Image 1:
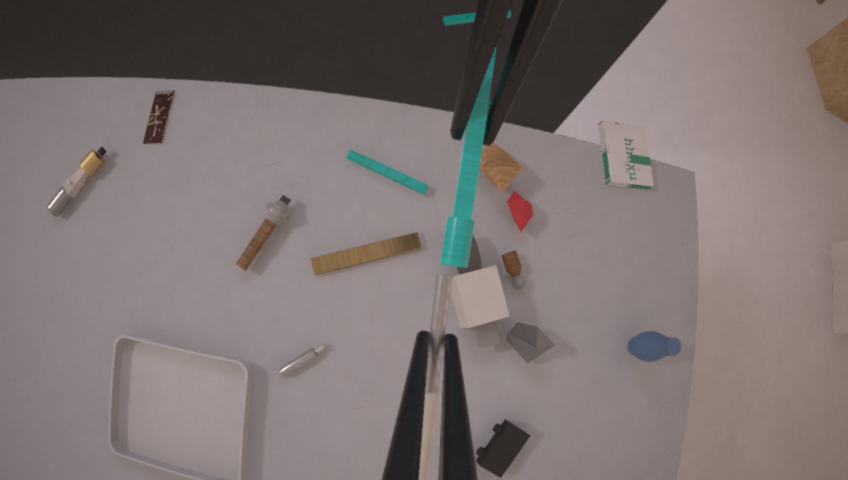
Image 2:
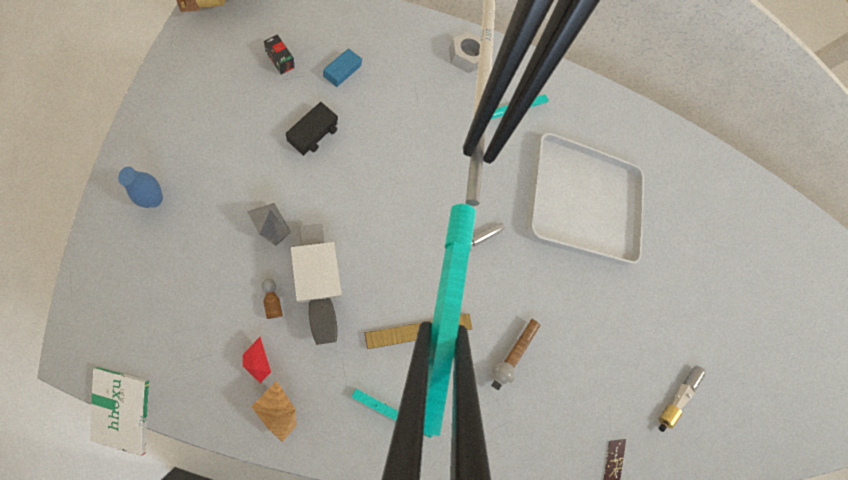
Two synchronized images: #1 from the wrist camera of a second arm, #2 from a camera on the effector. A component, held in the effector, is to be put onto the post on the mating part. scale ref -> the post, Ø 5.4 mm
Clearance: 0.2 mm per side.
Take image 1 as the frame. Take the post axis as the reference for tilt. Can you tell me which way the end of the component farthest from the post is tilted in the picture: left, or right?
Right
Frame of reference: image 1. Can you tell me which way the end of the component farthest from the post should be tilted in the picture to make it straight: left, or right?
Left
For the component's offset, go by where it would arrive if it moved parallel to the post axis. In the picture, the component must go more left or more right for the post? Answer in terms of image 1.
More left
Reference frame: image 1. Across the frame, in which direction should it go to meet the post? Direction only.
left
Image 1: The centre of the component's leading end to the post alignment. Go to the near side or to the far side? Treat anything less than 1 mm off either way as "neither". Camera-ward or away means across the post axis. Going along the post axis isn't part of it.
Near side
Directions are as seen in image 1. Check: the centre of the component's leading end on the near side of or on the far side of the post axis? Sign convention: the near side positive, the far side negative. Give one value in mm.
-1.5
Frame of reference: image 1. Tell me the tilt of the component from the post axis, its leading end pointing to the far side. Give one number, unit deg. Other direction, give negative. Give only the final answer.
1
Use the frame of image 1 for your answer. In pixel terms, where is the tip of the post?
(444, 274)
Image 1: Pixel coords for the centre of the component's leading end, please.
(453, 265)
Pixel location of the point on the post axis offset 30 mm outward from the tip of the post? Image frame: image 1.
(454, 187)
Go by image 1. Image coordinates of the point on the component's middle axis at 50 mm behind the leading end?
(475, 125)
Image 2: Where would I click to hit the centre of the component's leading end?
(463, 209)
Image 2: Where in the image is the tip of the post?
(472, 202)
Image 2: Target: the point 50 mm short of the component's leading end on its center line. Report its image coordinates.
(442, 338)
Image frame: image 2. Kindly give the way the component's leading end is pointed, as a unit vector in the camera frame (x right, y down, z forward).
[0.17, -0.88, 0.43]
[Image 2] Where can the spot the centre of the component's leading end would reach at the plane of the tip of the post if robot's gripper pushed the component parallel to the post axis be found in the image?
(464, 202)
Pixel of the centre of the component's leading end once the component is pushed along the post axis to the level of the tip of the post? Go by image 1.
(452, 275)
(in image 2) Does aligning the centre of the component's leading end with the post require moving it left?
No
